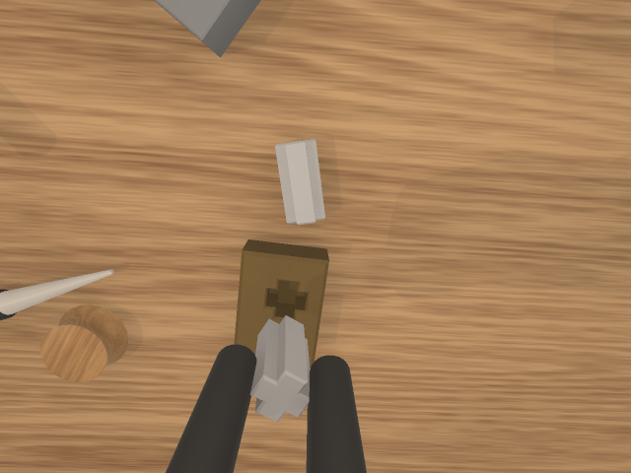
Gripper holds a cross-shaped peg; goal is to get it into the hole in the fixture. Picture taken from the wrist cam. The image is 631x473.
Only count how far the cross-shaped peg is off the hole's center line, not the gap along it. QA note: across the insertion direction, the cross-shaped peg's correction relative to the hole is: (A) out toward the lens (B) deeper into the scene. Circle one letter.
A
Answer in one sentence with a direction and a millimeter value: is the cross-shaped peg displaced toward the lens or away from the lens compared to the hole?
It is displaced 3.6 mm away from the lens.
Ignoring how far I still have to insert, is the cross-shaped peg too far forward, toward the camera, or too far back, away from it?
It's too far back.
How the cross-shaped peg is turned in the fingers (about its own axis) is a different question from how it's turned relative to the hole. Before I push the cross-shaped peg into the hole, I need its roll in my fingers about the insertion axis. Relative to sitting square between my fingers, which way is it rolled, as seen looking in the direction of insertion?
Clockwise
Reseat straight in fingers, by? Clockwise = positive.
-26°
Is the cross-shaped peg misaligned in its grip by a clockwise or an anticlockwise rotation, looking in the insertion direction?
Clockwise
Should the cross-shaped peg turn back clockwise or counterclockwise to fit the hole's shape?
counterclockwise
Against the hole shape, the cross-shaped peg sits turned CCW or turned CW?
CW
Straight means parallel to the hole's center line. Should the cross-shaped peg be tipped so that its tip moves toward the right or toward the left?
Its tip should move toward the right.
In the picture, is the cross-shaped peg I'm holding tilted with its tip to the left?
Yes
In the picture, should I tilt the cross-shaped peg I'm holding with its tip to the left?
No
